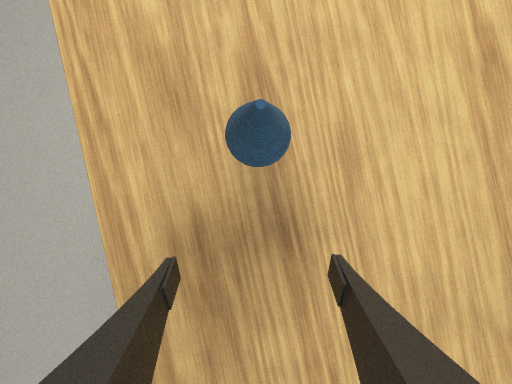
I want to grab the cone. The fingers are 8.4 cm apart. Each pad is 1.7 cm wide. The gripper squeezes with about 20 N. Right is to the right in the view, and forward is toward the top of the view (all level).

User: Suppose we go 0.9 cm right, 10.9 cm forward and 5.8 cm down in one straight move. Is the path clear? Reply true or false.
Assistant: true
